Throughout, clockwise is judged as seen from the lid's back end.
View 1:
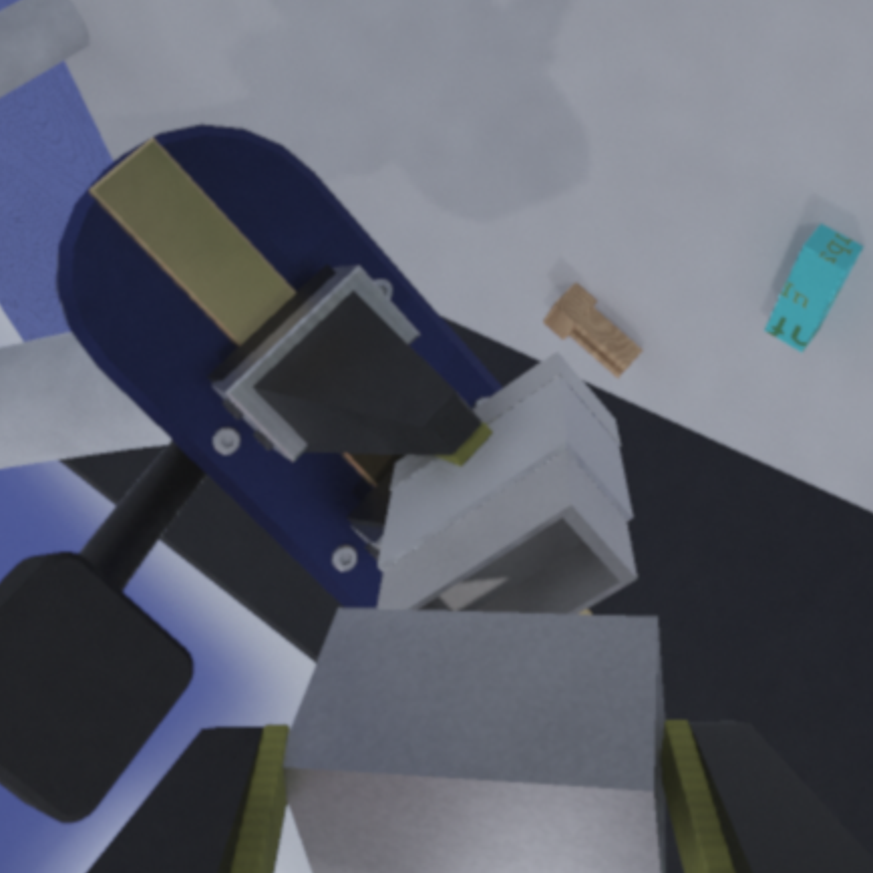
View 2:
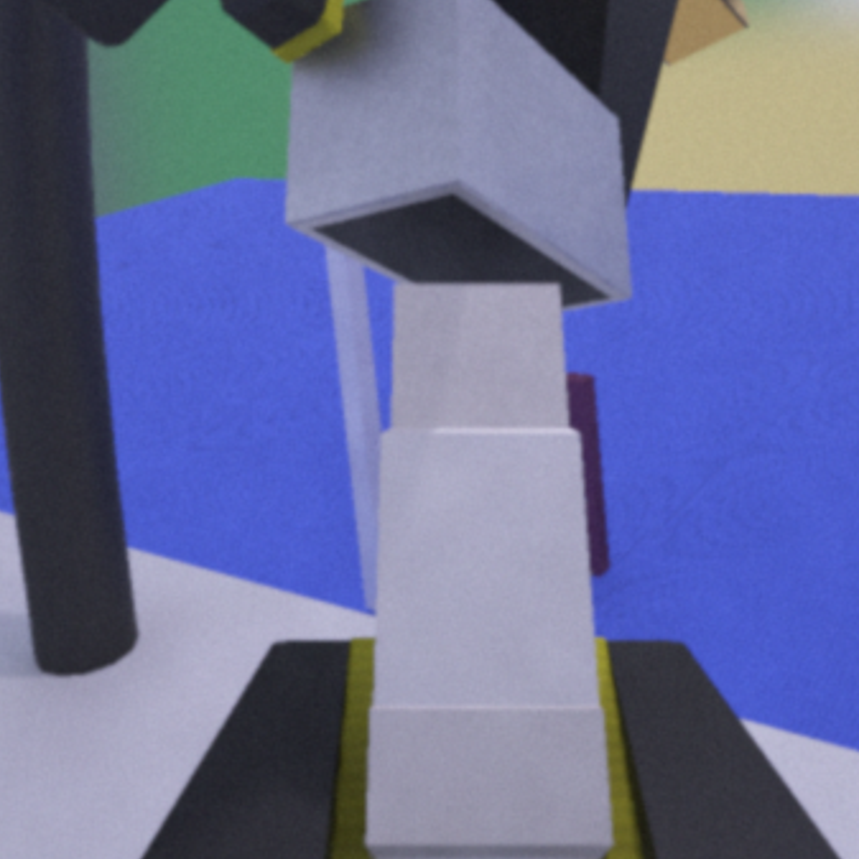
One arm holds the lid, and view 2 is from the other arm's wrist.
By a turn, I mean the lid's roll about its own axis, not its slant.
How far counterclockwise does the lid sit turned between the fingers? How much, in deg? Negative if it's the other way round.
9
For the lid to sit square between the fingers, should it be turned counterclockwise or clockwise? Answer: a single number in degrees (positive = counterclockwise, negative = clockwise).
-9
